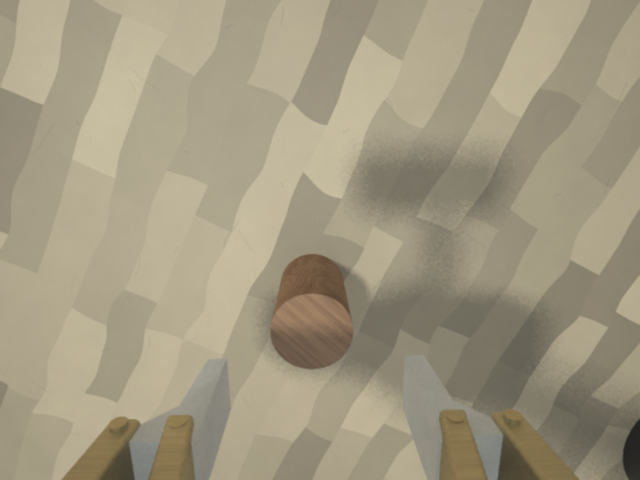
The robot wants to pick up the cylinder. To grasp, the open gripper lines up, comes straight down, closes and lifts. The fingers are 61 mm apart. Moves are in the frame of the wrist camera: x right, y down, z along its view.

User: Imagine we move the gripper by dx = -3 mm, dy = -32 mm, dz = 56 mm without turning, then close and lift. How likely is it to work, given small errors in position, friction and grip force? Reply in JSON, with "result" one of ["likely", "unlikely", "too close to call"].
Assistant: {"result": "too close to call"}
